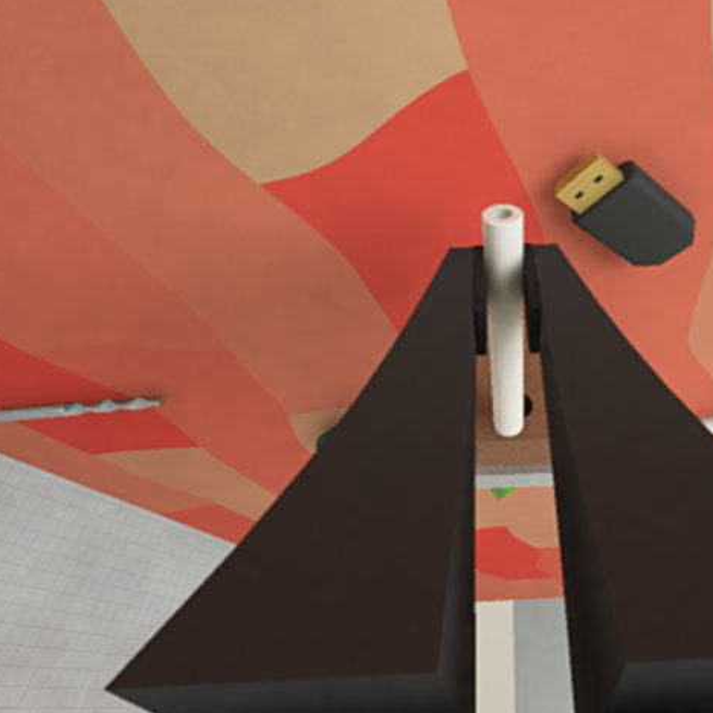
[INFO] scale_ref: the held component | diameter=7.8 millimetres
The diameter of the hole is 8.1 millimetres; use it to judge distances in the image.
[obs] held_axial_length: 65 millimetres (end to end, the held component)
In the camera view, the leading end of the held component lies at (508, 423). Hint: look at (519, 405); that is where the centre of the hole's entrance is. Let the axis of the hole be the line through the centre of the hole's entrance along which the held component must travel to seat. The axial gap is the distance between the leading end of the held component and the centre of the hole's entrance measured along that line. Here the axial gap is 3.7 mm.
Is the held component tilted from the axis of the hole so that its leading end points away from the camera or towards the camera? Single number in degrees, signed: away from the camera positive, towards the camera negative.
-10
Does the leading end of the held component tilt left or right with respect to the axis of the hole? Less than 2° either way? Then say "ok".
left
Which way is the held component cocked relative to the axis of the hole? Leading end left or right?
left
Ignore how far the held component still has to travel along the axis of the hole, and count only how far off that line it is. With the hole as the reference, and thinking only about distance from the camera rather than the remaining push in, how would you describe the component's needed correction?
Further from the camera
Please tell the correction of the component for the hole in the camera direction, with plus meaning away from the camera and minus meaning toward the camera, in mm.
+6.8 mm
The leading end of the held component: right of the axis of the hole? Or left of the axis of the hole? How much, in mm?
left, 3.6 mm
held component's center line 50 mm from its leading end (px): (504, 278)
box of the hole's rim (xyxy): [505, 392, 533, 418]
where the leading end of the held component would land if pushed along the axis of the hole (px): (509, 429)
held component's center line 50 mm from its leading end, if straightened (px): (491, 309)
